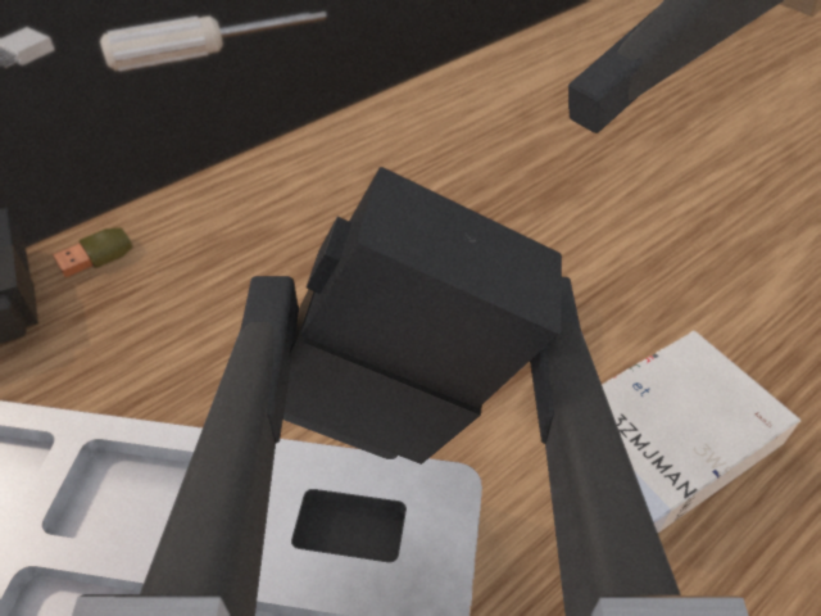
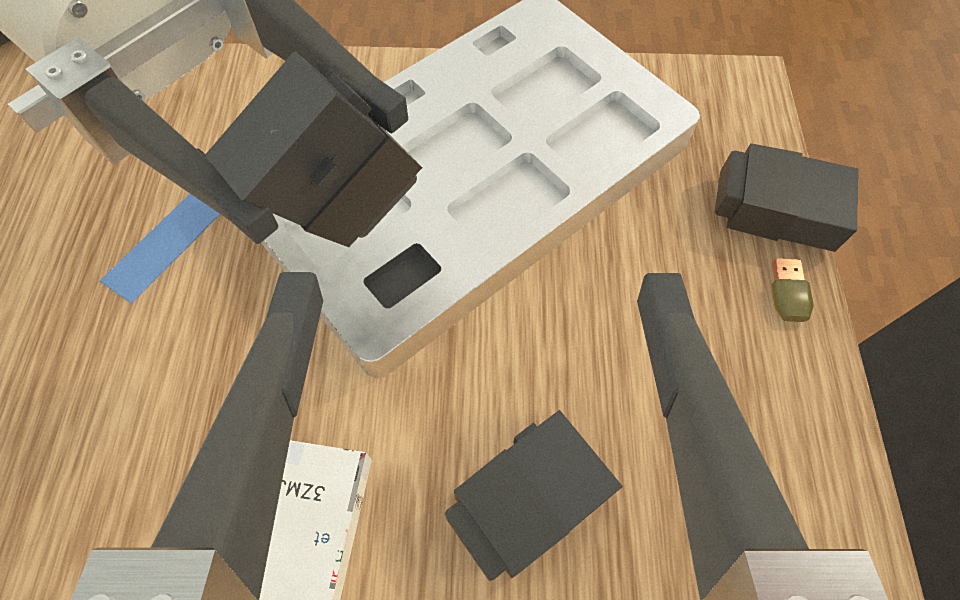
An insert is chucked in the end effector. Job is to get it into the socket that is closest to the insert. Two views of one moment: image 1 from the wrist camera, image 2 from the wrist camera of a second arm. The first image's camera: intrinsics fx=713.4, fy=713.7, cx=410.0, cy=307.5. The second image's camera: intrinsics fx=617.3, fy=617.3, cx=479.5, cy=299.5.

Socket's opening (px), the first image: [349, 524]
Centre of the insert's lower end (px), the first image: [342, 408]
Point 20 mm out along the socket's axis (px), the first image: [345, 490]
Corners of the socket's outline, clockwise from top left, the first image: [305, 487], [407, 501], [397, 564], [288, 547]
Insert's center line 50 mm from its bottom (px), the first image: [444, 278]
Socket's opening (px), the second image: [402, 275]
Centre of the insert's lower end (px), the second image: [377, 194]
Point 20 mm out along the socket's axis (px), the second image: [397, 251]
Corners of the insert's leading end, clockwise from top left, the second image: [390, 150], [418, 179], [364, 238], [337, 208]
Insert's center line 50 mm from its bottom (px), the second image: [288, 138]
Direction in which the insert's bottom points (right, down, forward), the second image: [0.32, 0.15, 0.94]
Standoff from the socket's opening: 0.061 m
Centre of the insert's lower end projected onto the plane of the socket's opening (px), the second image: [396, 276]
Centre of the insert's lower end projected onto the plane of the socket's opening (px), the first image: [357, 528]

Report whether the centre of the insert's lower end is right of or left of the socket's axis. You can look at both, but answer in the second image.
Left

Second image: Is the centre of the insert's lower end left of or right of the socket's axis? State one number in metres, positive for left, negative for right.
0.003

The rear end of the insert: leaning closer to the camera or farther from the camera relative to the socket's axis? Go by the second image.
Closer

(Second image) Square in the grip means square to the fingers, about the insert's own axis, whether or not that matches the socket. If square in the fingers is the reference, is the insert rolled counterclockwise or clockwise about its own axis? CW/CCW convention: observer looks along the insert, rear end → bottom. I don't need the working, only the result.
Clockwise

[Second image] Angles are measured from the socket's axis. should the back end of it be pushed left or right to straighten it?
right

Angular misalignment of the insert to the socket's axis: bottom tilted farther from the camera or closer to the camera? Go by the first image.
Farther
